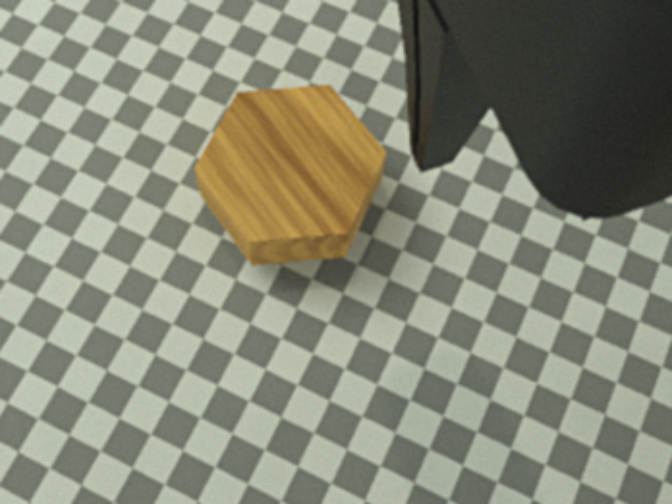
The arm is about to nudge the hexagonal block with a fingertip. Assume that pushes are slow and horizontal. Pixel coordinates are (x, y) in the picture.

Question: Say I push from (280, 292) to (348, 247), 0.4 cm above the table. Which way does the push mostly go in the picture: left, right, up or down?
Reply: right

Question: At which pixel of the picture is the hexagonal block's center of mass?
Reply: (291, 174)

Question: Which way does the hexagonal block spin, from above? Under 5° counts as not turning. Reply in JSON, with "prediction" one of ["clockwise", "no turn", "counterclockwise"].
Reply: {"prediction": "counterclockwise"}
